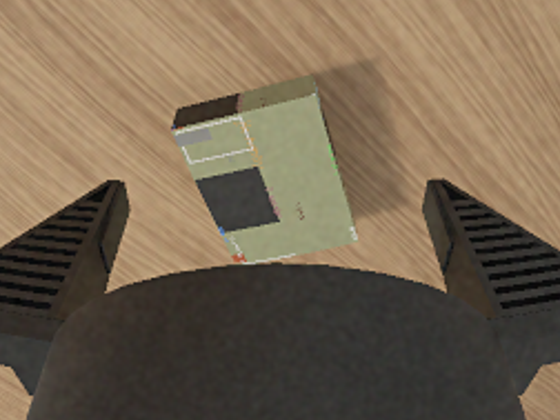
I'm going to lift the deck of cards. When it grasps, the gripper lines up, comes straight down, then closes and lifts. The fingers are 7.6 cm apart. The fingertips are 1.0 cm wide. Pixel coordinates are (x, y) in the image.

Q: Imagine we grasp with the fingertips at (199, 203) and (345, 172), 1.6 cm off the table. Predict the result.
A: It's held firmly, and lifts cleanly.
